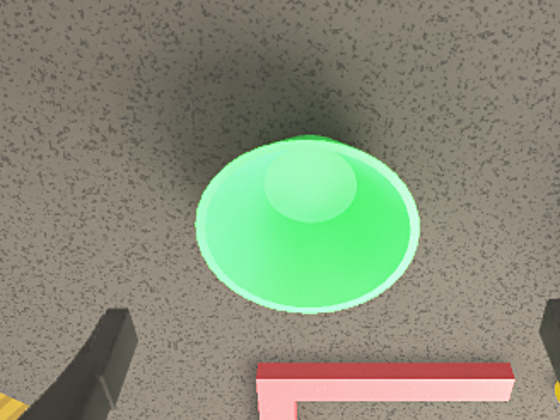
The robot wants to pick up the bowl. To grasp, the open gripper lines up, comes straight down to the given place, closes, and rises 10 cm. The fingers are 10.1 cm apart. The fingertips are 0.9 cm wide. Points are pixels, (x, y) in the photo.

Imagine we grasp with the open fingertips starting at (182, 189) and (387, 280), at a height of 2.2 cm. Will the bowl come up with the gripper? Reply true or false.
true
